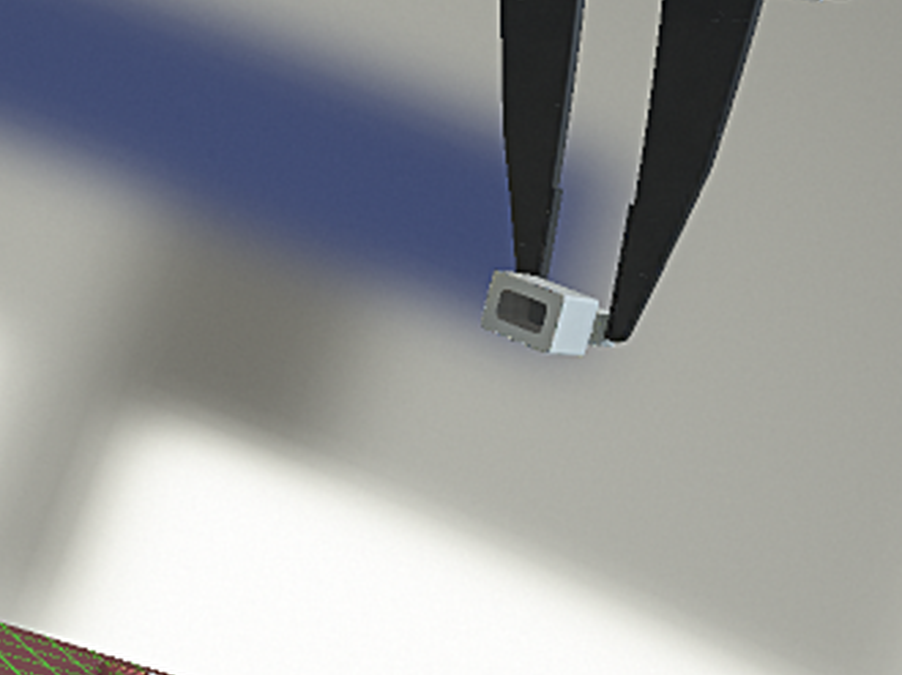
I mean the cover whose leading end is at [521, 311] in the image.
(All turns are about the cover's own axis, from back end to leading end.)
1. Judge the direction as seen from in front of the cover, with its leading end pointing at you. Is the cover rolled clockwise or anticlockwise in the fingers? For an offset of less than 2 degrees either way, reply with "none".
Clockwise
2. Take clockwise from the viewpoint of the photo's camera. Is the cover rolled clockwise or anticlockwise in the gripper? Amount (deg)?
Clockwise, 5 degrees
